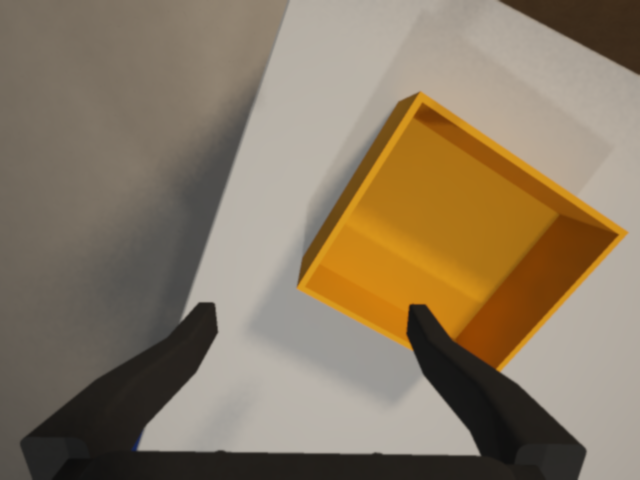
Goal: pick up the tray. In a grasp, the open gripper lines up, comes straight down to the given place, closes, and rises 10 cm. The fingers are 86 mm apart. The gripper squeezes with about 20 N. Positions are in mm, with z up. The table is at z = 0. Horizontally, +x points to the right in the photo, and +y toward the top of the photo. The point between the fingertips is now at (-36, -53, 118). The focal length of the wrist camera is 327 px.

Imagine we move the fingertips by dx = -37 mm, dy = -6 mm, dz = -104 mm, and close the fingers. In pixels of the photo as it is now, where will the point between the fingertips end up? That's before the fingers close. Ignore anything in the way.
(268, 253)

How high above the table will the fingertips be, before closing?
14 mm

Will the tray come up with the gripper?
Yes.
